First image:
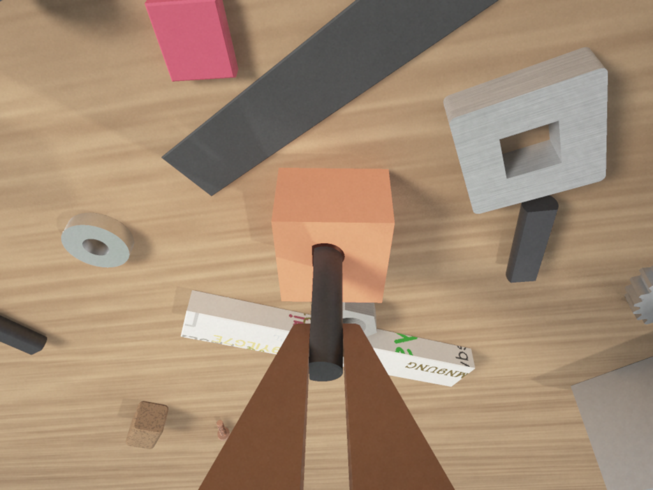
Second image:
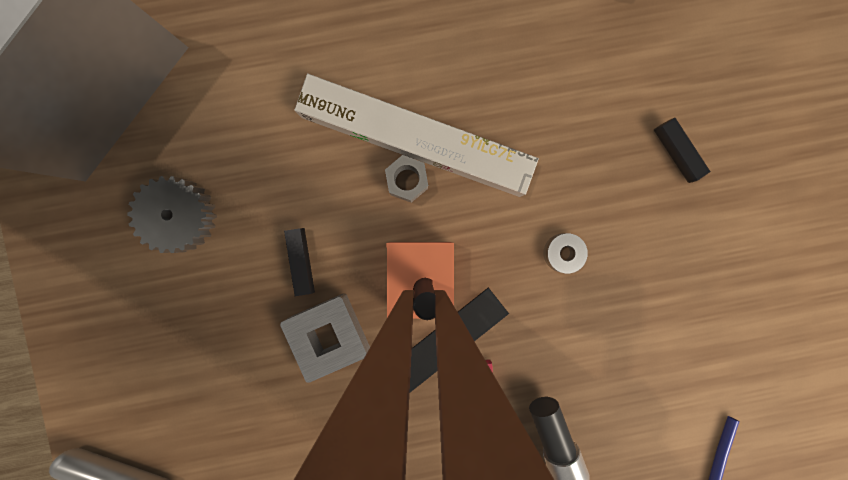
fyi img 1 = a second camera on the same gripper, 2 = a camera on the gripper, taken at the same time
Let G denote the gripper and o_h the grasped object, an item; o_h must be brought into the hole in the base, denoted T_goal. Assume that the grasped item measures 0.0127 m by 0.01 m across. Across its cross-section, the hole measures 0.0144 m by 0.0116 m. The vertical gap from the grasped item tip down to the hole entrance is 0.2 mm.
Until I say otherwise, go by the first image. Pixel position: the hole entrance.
(324, 256)
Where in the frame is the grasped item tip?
(324, 258)
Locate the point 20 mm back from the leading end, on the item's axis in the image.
(323, 305)
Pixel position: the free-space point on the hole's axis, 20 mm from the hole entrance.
(323, 303)
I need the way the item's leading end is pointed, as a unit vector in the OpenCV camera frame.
[0.02, -0.75, 0.66]
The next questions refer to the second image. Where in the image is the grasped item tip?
(425, 288)
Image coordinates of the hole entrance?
(425, 289)
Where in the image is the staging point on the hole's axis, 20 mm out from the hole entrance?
(425, 296)
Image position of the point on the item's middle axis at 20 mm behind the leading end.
(425, 295)
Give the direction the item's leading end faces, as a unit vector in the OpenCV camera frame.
[-0.02, -0.02, 1.00]
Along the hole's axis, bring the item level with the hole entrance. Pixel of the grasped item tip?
(425, 288)
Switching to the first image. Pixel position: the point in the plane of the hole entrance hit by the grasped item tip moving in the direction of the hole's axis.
(324, 257)
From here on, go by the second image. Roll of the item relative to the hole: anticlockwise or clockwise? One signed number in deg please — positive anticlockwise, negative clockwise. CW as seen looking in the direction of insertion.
0
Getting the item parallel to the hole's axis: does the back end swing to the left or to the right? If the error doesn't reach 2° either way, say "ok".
ok
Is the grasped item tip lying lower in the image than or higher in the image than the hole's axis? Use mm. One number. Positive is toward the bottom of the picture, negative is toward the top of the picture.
-0.8
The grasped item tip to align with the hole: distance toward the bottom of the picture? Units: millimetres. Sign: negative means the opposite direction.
+0.8
